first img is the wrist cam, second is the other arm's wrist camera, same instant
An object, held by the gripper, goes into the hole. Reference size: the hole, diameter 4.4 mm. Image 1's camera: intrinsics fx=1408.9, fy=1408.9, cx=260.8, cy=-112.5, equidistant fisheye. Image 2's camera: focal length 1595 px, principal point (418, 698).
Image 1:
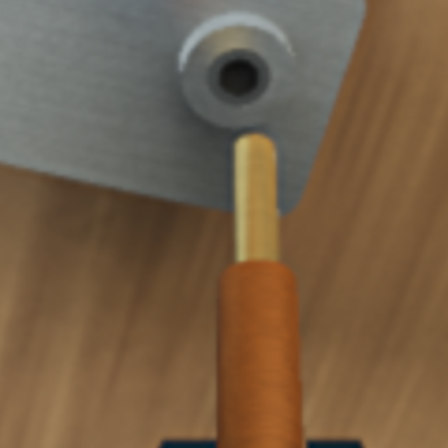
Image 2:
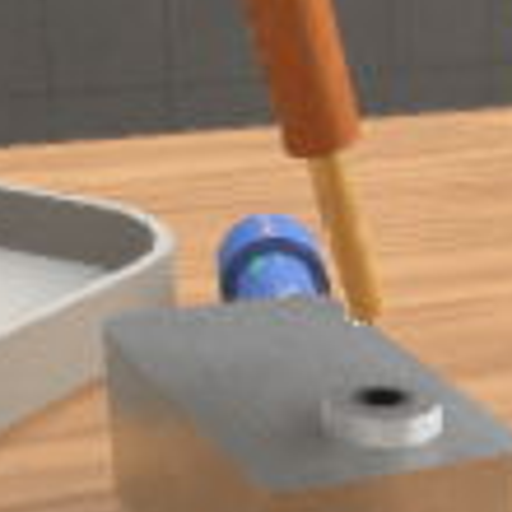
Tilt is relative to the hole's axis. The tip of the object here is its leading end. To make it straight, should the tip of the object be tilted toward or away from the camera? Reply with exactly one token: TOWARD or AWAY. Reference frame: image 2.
TOWARD
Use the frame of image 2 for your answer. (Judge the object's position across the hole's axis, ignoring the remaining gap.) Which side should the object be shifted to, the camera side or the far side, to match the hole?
The far side, 2.7 mm.
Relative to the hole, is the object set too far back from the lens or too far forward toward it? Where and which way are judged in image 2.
Too far forward toward the lens, 2.7 mm.
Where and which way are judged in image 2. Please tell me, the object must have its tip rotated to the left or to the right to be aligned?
To the left.
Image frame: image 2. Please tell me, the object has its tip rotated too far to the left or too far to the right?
Too far to the right.
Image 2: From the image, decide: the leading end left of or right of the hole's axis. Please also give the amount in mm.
left, 1.6 mm
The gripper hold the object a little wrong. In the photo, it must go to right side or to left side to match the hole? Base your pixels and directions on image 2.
Right side
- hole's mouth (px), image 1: (238, 77)
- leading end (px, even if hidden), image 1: (254, 145)
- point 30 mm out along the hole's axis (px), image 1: (262, 229)
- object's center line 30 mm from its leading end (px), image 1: (259, 392)
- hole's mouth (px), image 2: (382, 397)
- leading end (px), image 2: (368, 317)
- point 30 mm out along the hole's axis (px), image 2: (390, 93)
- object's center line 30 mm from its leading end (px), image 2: (288, 8)
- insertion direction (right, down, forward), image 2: [-0.04, 0.84, 0.54]
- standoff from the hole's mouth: 9.4 mm
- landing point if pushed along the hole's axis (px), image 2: (366, 407)
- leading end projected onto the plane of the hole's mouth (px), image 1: (247, 102)
